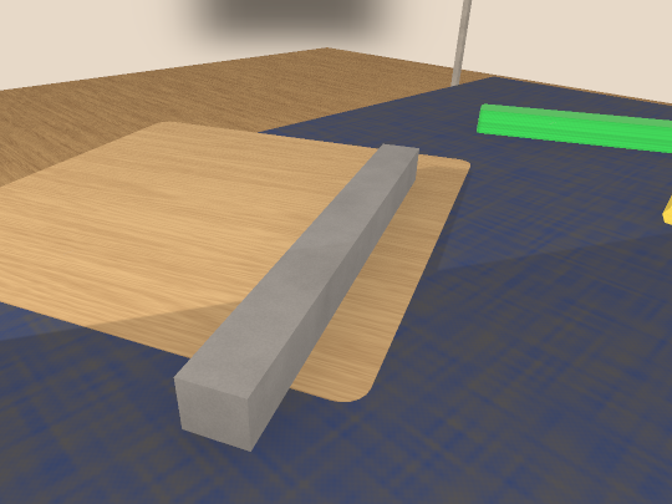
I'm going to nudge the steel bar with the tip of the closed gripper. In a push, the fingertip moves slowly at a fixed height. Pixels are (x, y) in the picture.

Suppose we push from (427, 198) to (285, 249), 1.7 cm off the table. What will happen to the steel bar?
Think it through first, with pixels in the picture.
In the picture, it goes mostly left.
The center of mass is at (341, 240). Projected to the push's height, it's at (342, 229).
The push's line passes through the center of mass.
Pushing left, through the center of mass, slides it with almost no turn.
Answer: It slides along with almost no turn.
